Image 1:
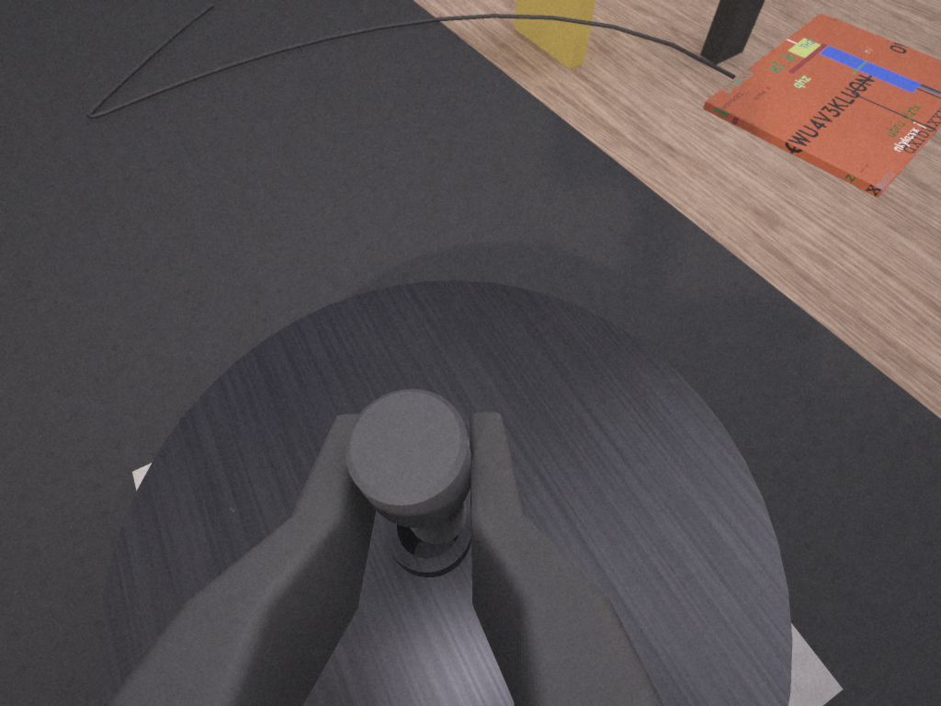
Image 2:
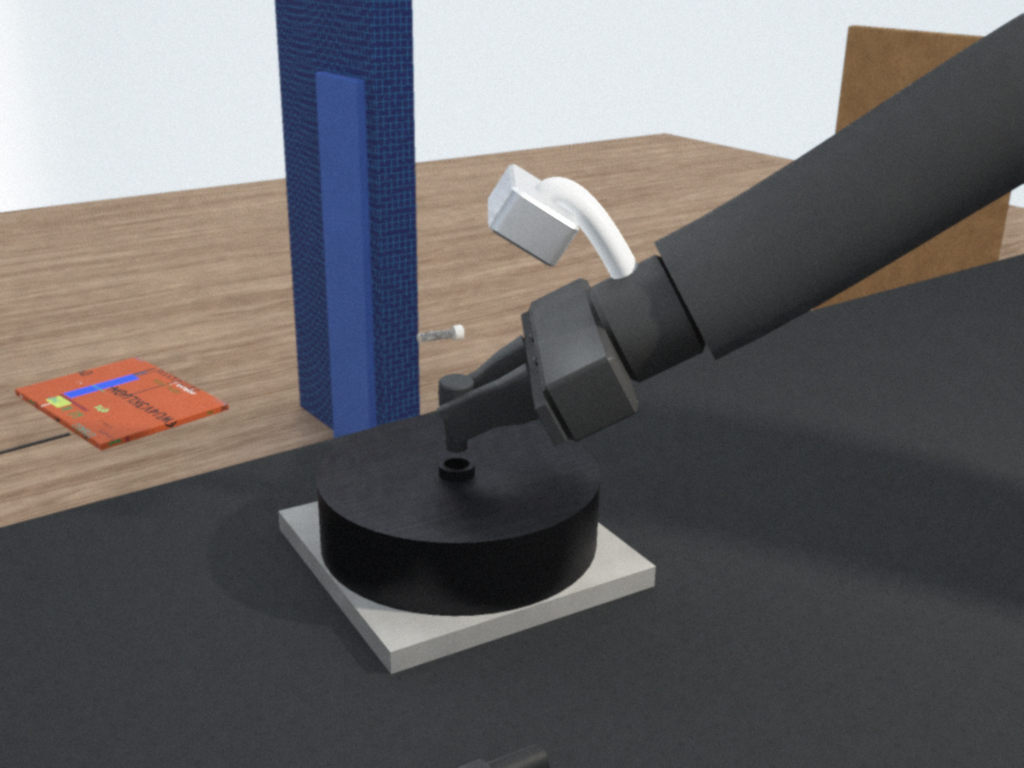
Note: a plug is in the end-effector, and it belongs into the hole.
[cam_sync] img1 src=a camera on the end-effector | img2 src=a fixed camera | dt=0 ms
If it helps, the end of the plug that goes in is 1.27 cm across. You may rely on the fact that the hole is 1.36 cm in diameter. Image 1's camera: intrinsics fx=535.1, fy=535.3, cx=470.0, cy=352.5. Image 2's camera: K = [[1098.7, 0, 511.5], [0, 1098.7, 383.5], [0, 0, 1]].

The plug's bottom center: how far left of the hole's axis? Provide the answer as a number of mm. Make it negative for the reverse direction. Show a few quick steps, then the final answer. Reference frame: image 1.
Bottom at (437, 514), hole at (428, 525)
Gap along the axis ≈ 8.3 mm
Pushed straight in, it lands at (439, 524)
Its miss has a component of 11.2 px right
Scale that way ≈ 4.61 px/mm
Offset = 11.2 / 4.61 = 2.4 mm
Answer: -2.4
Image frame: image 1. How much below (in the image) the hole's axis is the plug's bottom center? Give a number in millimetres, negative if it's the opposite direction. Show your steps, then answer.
Bottom at (437, 514), hole at (428, 525)
Gap along the axis ≈ 8.3 mm
Pushed straight in, it lands at (439, 524)
Its miss has a component of 0.8 px up in the image
Scale that way ≈ 4.7 px/mm
Offset = 0.8 / 4.7 = 0.2 mm
Answer: -0.2
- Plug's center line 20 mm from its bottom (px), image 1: (423, 482)
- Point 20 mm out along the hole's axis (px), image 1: (421, 498)
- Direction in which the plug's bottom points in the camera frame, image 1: [0.07, 0.53, 0.85]
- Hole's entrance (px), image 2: (456, 463)
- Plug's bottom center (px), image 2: (456, 447)
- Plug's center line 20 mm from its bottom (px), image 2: (456, 413)
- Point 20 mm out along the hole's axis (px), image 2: (456, 428)
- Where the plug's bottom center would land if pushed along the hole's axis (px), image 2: (456, 461)
